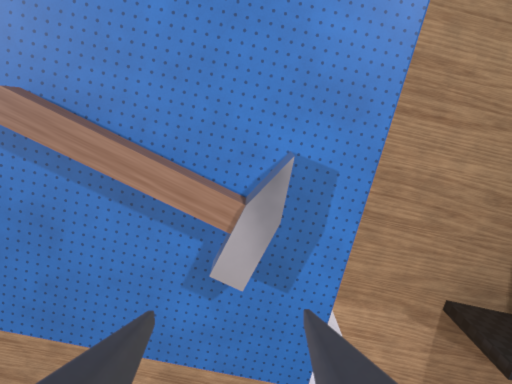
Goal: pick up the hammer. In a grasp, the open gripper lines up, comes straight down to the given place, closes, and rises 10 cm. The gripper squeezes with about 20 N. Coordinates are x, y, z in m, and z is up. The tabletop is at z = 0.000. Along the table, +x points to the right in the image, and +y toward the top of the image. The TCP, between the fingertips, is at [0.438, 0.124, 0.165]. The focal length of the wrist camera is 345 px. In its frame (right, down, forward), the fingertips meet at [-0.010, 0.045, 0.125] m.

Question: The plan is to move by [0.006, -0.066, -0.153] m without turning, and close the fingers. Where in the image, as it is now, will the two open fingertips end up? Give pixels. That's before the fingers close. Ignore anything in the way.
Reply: [218, 280] and [282, 280]

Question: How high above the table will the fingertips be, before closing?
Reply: 0.012 m

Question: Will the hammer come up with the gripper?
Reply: No
